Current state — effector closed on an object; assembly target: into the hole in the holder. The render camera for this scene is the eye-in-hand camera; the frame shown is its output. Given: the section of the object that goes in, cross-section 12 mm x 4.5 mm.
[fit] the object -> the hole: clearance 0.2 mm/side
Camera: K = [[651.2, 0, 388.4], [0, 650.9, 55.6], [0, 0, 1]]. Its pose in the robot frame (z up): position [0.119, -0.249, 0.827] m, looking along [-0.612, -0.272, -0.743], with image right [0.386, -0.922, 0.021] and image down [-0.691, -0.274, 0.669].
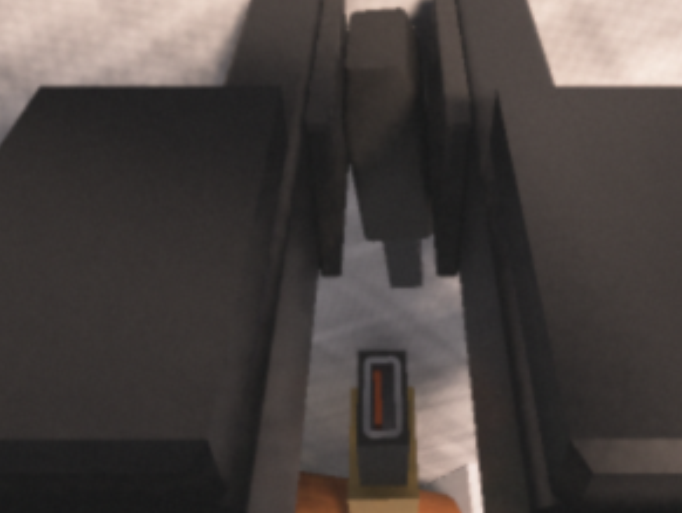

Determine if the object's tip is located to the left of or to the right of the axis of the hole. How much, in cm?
0.36 cm right

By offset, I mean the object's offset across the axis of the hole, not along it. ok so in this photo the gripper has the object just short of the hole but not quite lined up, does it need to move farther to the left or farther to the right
farther to the left

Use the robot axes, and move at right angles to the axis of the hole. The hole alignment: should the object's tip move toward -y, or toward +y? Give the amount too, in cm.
0.33 cm +y

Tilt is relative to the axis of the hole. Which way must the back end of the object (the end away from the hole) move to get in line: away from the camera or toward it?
Toward it

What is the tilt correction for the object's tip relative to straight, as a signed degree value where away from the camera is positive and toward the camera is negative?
+2°

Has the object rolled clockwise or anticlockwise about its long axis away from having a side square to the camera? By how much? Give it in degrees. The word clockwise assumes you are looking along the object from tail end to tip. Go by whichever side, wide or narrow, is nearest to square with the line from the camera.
6 deg clockwise

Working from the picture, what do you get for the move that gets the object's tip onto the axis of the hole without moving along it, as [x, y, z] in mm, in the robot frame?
[-1.4, 3.3, 0.4]

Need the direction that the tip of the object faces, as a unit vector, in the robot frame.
[-0.88, -0.47, 0.05]

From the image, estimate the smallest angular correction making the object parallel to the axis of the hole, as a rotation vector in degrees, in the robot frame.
[1, -2, -6]

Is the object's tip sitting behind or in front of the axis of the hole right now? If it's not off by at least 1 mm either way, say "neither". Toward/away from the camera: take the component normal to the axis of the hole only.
neither

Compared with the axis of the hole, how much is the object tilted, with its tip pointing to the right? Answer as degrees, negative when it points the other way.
+6
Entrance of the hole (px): (382, 395)
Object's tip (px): (406, 250)
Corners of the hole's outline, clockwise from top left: (369, 362), (394, 362), (396, 430), (369, 430)
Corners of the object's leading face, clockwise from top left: (390, 216), (420, 214), (423, 288), (390, 289)
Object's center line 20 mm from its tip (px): (393, 155)
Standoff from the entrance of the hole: 5.10 cm
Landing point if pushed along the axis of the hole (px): (400, 393)
